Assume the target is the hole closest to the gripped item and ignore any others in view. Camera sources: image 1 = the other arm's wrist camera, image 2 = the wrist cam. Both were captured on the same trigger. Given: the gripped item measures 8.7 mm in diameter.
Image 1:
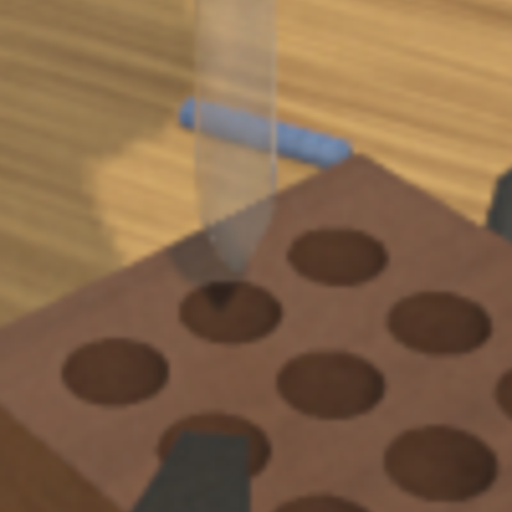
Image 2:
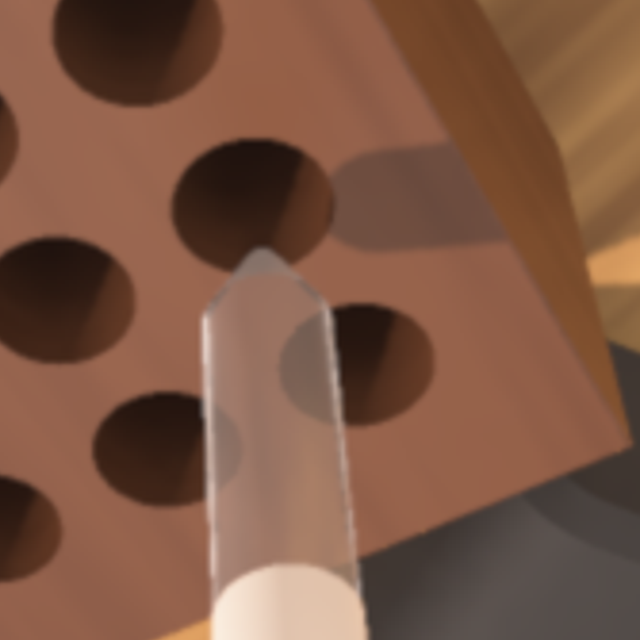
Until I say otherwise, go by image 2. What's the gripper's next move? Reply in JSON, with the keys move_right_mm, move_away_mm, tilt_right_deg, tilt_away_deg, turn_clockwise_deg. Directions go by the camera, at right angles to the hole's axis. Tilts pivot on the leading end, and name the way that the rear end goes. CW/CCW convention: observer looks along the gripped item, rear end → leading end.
{"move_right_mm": -0.5, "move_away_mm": -0.6, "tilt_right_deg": -1, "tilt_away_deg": 0, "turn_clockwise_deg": 0}
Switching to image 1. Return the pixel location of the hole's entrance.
(230,311)
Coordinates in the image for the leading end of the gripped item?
(235,265)
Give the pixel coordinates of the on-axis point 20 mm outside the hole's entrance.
(231,163)
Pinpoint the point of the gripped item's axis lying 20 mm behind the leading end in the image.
(235,113)
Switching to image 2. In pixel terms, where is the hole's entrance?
(252,207)
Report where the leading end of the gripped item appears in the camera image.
(262,262)
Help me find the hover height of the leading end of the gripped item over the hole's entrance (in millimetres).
6.0
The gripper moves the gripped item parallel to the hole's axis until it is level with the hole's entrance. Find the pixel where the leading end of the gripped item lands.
(259,214)
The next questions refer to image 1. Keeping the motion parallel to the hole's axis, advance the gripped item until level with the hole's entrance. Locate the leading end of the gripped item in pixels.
(235,308)
